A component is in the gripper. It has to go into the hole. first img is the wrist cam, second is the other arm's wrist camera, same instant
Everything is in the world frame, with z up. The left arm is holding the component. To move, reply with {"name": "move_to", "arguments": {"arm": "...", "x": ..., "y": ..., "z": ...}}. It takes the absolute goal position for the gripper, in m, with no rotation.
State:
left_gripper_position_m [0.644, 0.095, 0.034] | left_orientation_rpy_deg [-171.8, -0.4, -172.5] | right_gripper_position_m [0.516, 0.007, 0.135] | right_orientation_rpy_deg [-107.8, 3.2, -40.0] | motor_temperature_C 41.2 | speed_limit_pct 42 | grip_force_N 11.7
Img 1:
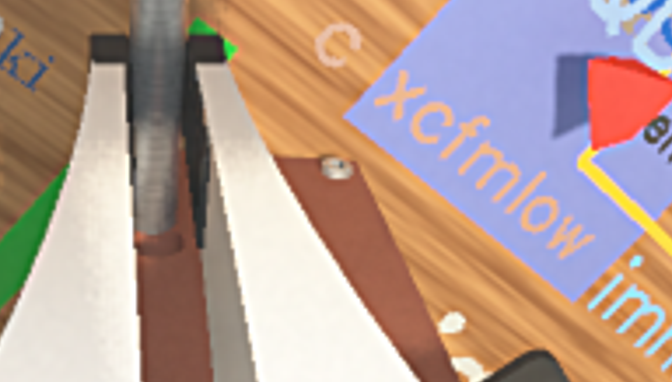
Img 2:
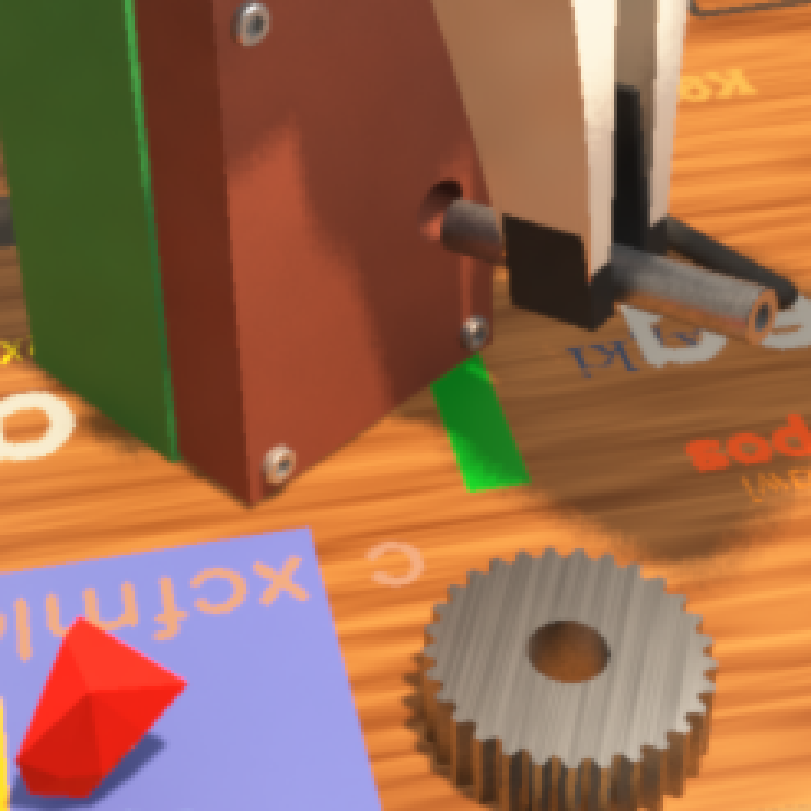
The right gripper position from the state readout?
[0.516, 0.007, 0.135]
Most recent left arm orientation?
[-171.8, -0.4, -172.5]
